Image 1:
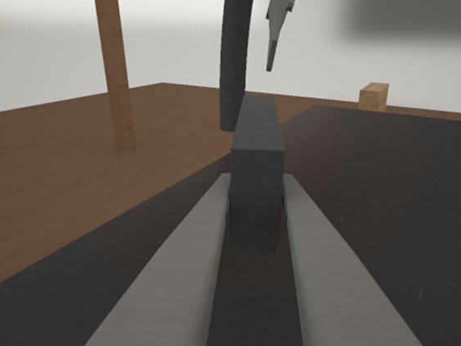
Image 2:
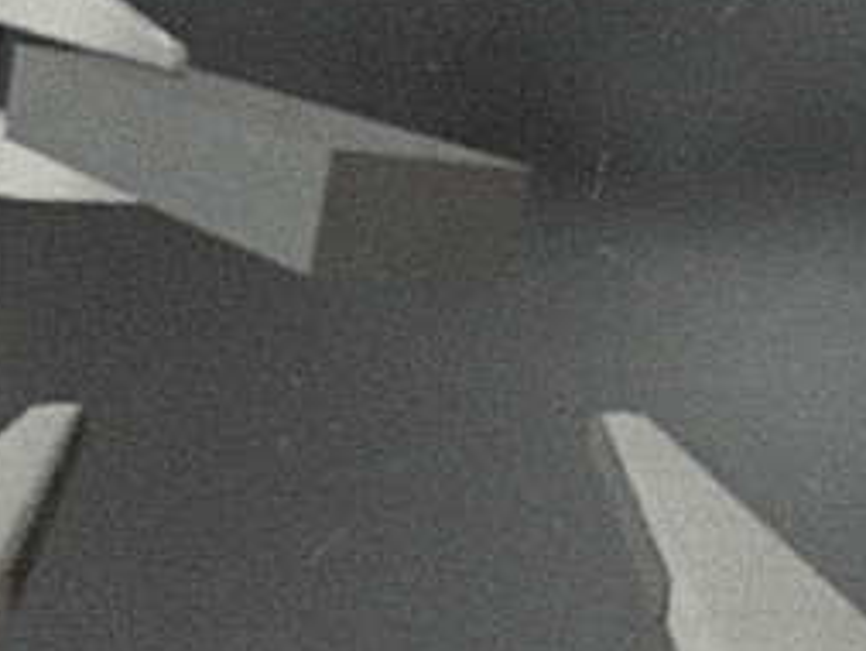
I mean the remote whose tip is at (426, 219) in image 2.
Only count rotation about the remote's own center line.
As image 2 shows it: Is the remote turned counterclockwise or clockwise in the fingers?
counterclockwise
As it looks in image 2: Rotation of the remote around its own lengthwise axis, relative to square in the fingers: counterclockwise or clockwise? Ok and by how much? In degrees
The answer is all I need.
counterclockwise, 2°
